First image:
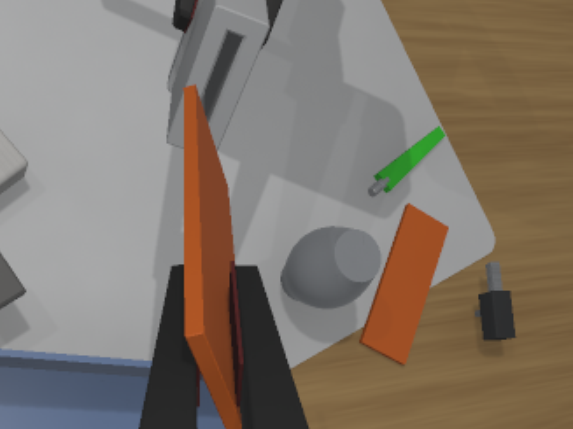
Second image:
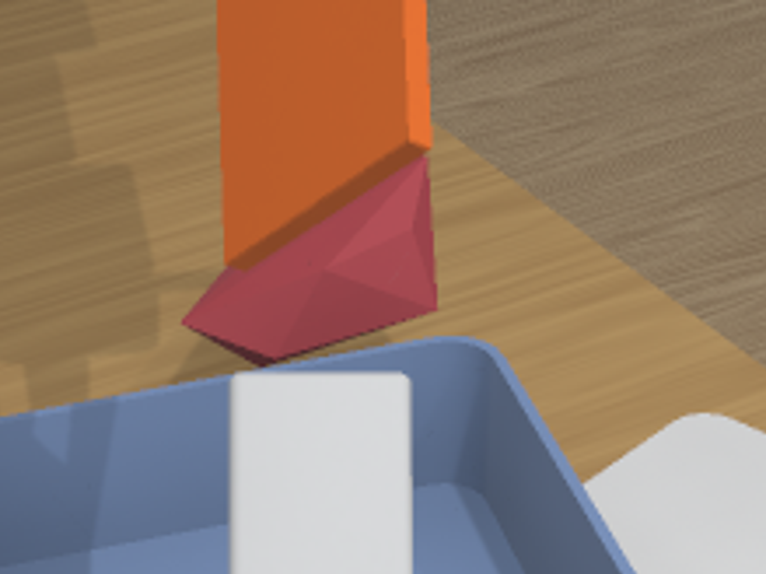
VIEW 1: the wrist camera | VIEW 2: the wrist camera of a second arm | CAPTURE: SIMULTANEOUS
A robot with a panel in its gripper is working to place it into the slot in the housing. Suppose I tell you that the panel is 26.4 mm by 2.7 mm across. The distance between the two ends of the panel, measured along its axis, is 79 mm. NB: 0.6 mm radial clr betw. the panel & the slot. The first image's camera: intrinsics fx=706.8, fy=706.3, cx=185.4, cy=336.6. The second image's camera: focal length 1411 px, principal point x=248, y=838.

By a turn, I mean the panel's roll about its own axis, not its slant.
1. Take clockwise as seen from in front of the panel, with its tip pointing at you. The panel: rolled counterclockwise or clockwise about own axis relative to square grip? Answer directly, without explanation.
Clockwise
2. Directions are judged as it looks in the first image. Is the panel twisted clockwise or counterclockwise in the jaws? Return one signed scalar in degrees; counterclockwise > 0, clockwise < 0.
+18.0
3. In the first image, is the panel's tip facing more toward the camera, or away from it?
Away
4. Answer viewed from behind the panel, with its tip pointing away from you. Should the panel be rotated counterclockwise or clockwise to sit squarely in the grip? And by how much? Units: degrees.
Clockwise, 18.0°
